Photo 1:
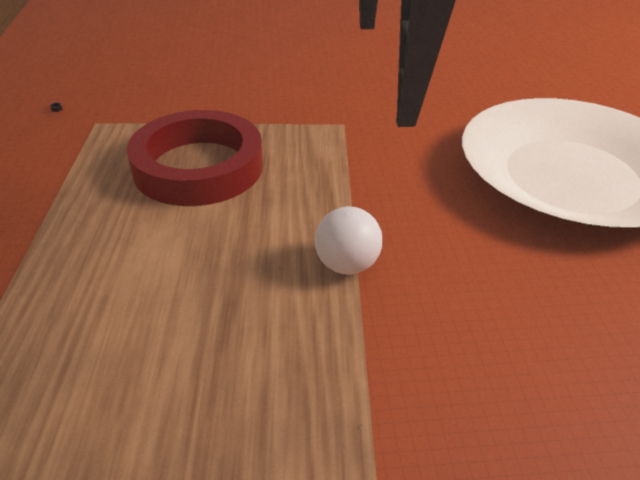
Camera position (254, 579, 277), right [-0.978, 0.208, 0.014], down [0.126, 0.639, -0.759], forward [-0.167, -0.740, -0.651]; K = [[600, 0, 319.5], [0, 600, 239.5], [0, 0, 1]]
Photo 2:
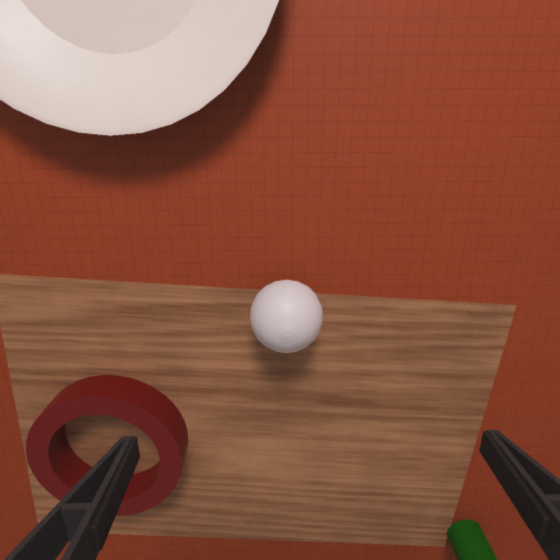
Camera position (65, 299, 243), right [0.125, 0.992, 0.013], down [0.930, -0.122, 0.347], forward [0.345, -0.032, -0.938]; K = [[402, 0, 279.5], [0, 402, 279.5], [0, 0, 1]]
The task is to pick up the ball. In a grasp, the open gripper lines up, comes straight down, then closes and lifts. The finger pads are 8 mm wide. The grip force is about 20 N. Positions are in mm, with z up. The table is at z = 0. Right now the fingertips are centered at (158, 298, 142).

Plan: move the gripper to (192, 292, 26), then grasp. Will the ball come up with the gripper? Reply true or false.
false

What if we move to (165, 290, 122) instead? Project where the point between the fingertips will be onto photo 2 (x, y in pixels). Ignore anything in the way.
(286, 419)

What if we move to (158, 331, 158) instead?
(432, 473)
